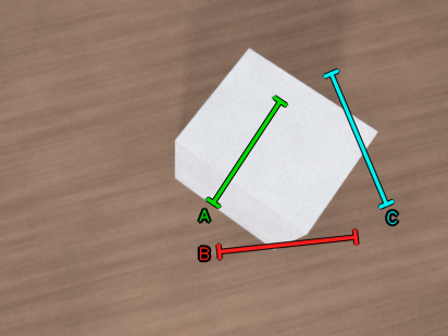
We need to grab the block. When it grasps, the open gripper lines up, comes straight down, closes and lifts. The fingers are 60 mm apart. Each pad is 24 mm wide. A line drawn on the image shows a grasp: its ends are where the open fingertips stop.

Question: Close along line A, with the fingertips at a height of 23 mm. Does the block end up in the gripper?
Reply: Yes.
